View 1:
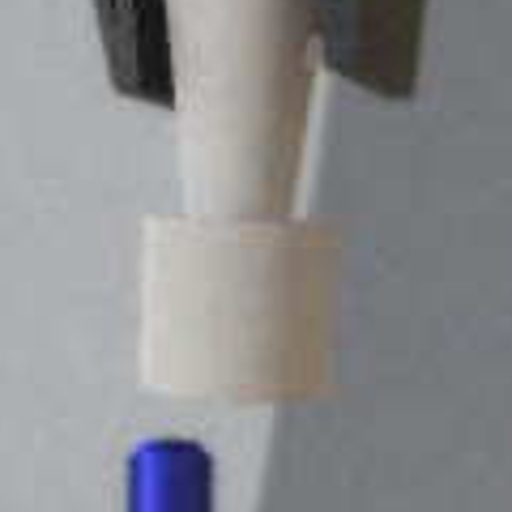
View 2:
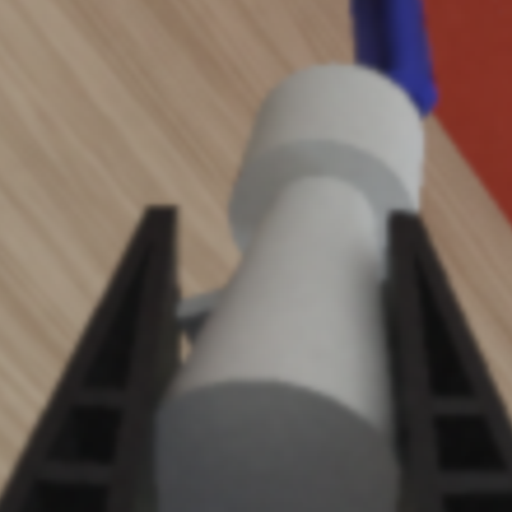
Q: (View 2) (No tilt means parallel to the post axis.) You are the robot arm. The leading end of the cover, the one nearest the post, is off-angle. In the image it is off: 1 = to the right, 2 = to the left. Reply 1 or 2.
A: 1
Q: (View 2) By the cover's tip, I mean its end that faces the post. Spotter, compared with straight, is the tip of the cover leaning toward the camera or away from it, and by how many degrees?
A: Away from the camera, 17°
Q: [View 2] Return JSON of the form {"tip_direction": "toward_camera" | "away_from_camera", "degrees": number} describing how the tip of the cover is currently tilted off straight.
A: {"tip_direction": "away_from_camera", "degrees": 17}
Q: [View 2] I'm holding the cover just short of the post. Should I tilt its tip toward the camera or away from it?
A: Toward the camera.
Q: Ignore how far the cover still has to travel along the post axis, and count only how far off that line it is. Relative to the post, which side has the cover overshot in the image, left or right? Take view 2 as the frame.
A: Left
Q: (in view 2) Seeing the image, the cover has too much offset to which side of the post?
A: The left
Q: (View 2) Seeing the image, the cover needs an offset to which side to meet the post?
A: The right
